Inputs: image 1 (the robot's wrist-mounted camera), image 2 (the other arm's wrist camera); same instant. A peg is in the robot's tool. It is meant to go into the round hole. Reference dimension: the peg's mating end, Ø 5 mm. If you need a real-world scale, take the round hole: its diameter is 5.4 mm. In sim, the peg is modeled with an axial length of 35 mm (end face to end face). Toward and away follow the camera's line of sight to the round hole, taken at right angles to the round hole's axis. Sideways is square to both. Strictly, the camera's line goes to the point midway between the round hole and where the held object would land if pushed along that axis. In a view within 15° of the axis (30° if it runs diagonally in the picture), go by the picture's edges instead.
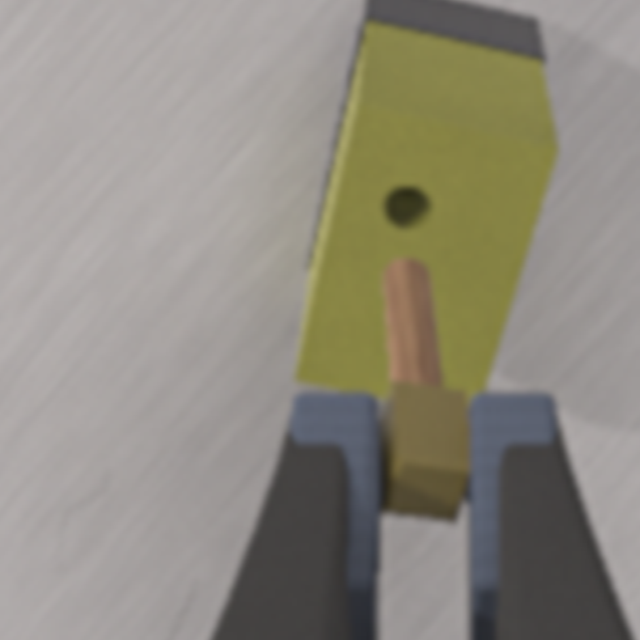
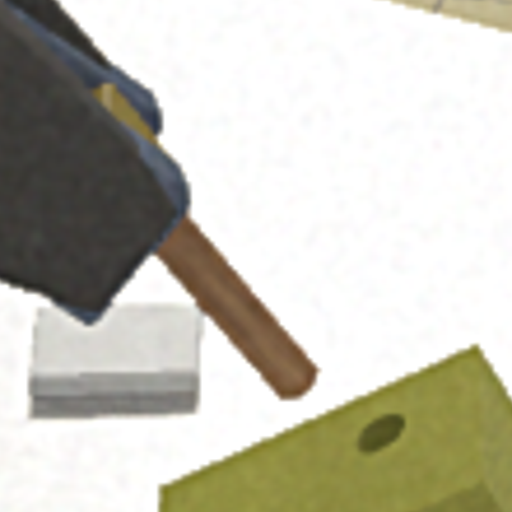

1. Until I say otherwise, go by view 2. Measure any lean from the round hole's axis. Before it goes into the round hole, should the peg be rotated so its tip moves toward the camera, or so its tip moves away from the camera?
It should be rotated so its tip moves toward the camera.
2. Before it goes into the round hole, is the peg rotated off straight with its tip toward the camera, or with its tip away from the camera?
It's rotated with its tip away from the camera.
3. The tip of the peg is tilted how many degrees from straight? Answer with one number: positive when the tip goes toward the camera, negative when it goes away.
-3.3°
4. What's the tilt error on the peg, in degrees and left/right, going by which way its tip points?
5.3° right
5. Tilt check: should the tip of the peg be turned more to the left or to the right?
left
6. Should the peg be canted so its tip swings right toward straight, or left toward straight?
Left
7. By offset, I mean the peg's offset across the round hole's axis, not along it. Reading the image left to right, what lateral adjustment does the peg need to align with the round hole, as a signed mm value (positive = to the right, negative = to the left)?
+4 mm
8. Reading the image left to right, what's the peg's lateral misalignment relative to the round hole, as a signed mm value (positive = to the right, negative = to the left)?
-4 mm
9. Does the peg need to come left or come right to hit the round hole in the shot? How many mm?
Right, 4 mm
